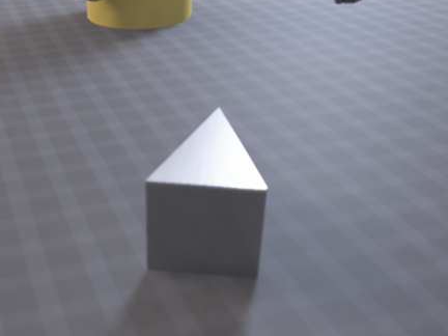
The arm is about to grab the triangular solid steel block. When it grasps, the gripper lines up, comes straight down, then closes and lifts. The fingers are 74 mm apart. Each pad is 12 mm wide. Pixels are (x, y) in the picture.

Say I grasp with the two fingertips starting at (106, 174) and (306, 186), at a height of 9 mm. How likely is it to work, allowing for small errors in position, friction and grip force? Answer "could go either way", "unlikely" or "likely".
likely
